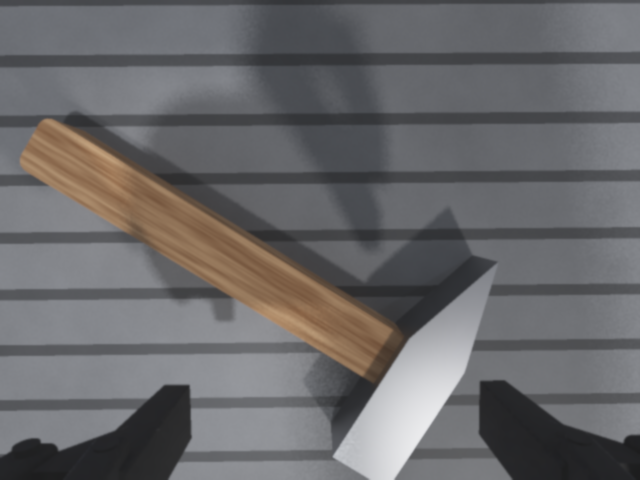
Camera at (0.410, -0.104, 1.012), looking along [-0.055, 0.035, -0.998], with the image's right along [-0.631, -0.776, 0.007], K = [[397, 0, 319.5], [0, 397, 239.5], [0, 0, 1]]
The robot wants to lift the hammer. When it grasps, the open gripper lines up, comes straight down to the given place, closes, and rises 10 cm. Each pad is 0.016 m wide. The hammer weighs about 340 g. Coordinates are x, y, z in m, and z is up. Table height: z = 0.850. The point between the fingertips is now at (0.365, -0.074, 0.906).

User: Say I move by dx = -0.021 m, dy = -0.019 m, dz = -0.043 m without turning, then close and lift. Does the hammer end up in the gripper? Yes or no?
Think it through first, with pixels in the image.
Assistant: Open fingertips: (299, 367) and (506, 364)
Their height above the table: 0.013 m
Way in: clear.
The fingers overlap it by 0.011 m from their tips.
Width at the pads: 0.048 m
Once gripped, the pads press on it about 30° from head-on.
Weight: about 340 g
Center of mass: (388, 364), 0.004 m horizontally from the middle of where it's gripped
The pads can hold that.
Answer: Yes
